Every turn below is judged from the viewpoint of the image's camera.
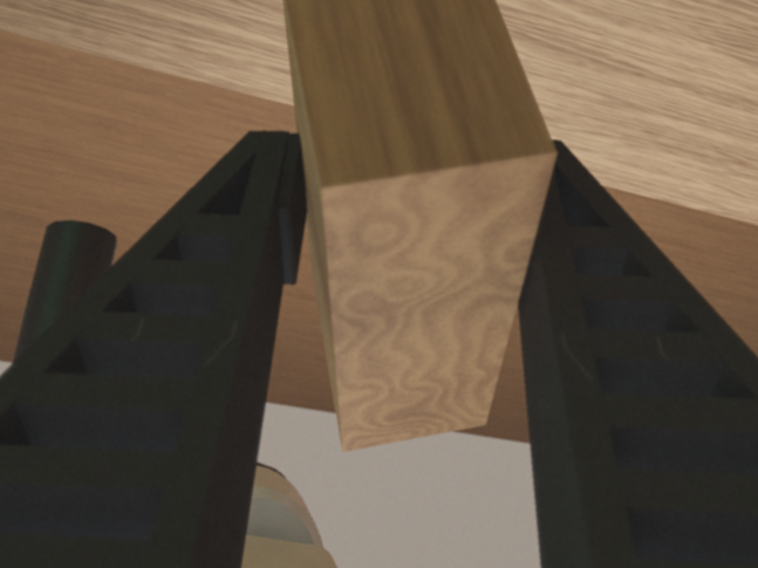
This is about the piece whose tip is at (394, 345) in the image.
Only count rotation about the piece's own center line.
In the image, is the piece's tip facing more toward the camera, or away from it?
away
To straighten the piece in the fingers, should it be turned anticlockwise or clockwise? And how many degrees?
clockwise, 13.3°
